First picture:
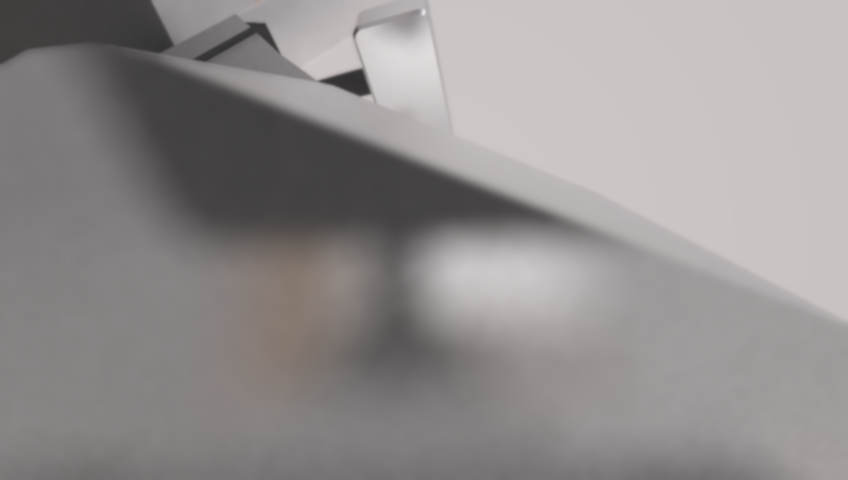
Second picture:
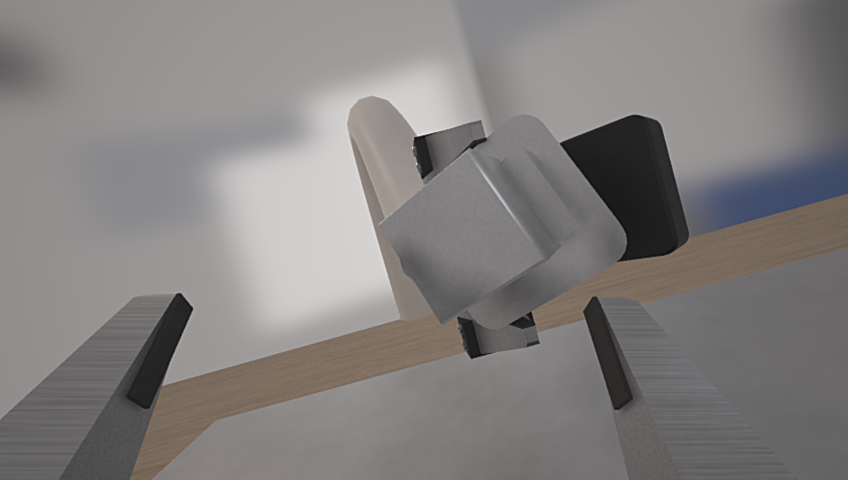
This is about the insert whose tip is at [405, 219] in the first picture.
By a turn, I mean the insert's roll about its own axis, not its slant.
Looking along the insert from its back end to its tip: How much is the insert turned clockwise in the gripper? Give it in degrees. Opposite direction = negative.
20.3

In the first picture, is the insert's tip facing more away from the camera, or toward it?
Away

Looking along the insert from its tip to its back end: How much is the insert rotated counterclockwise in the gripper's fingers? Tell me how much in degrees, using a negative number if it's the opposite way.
20.3

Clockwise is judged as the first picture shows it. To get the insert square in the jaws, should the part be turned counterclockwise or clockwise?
Counterclockwise

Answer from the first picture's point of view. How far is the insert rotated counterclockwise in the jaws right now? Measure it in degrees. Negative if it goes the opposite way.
-20.3
